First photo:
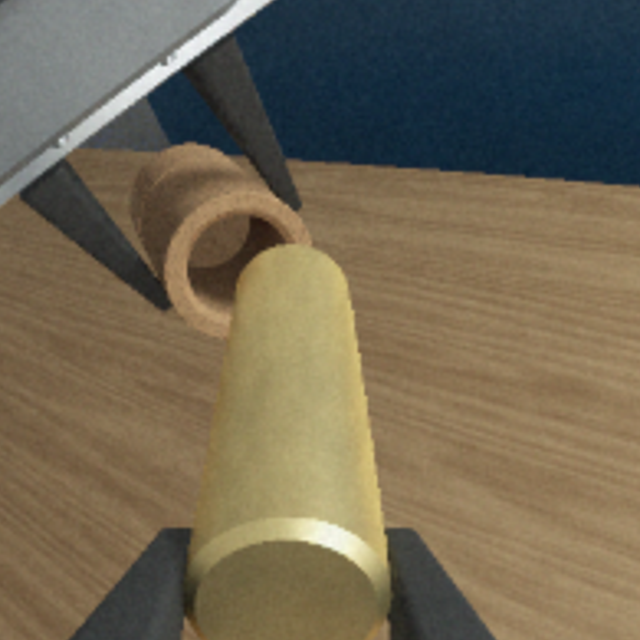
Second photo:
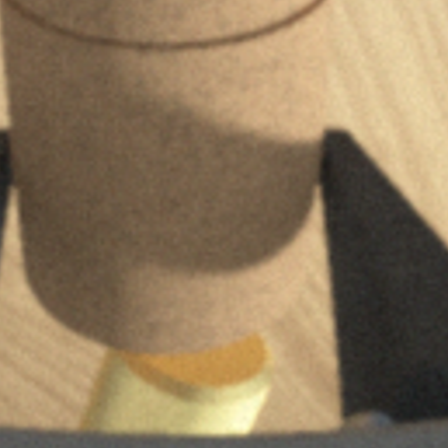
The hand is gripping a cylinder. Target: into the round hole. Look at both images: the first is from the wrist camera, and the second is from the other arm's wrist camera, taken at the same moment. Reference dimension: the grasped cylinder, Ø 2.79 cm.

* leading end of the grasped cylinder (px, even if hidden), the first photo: (292, 296)
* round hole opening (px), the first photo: (240, 268)
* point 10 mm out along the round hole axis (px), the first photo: (250, 280)
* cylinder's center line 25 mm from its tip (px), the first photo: (291, 337)
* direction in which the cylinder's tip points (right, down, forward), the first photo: [0.11, -0.30, 0.95]
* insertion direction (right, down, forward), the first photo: [-0.19, -0.27, 0.94]
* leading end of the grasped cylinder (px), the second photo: (198, 339)
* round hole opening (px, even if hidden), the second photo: (165, 252)
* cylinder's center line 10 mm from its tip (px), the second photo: (180, 381)
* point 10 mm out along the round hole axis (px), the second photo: (164, 299)
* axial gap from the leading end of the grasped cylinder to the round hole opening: 23.8 mm
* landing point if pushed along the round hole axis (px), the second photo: (203, 233)
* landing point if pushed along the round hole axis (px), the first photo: (265, 266)
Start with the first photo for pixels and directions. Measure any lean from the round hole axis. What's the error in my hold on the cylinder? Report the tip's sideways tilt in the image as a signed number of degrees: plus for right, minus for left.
17°
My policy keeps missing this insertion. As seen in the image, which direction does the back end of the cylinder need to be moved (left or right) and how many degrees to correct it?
Right, 17 degrees
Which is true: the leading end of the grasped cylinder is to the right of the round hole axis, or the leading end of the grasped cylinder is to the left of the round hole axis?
right
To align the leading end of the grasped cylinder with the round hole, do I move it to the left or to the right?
left
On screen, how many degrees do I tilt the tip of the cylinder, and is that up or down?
2°, down
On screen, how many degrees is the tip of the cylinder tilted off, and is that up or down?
2°, up
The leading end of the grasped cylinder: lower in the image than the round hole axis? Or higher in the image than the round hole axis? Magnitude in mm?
0.0 mm
